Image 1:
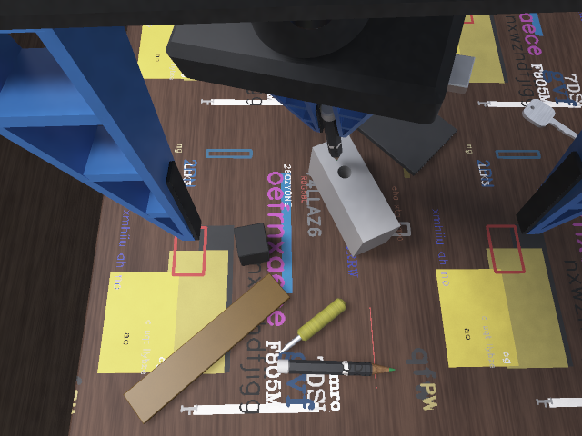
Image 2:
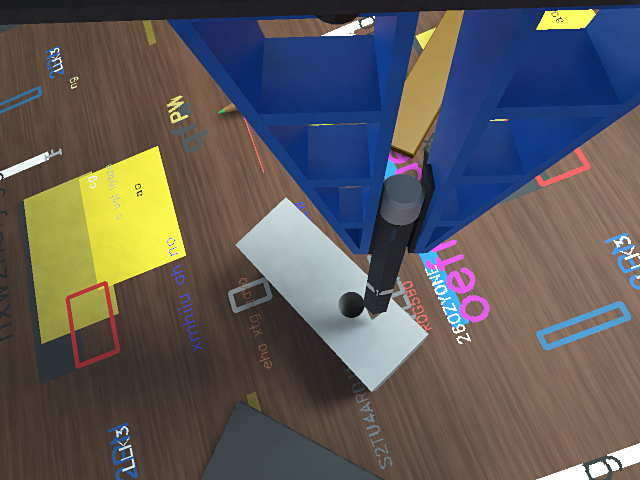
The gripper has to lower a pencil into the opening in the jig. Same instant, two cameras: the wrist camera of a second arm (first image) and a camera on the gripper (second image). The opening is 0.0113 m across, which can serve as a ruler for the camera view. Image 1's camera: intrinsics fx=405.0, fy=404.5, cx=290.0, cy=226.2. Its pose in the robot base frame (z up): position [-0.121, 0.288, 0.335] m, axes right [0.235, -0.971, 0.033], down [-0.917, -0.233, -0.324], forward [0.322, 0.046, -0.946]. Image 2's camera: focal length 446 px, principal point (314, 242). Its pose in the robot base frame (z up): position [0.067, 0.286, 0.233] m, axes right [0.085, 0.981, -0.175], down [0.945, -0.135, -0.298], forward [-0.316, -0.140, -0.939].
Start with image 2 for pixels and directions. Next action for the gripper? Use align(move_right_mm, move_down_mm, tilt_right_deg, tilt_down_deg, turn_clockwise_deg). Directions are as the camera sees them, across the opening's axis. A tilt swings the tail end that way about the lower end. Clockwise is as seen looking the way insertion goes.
align(-8.8, -6.5, -8, 12, 0)
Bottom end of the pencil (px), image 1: (336, 160)
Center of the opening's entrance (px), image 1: (344, 172)
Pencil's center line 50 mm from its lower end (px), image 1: (333, 135)
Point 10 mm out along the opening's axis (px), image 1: (346, 166)
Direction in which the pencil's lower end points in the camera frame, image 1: [0.17, 0.18, 0.97]
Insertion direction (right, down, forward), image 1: [-0.03, 0.32, 0.95]
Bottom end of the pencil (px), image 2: (372, 318)
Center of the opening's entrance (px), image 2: (351, 304)
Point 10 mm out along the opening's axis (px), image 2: (349, 300)
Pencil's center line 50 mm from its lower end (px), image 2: (385, 265)
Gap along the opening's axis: 3 mm
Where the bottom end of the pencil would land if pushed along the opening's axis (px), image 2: (372, 319)
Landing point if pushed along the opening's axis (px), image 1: (336, 161)
